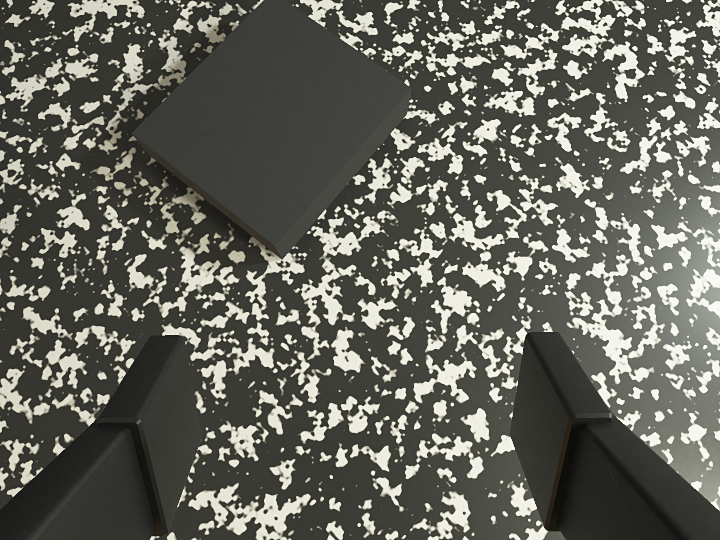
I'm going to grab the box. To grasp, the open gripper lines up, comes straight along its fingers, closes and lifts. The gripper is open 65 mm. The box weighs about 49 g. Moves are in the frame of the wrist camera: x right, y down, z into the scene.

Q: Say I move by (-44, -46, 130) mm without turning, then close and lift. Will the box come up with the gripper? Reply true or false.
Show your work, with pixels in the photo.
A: Open fingertips: (187, 220) and (332, 219)
Their height above the table: 17 mm
Way in: clear.
The fingers overlap it by 14 mm from their tips.
They meet a corner or a slope.
That's too steep for friction to hold.
Answer: false

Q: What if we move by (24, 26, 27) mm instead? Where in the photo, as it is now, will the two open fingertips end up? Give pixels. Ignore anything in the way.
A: (322, 468) and (577, 465)
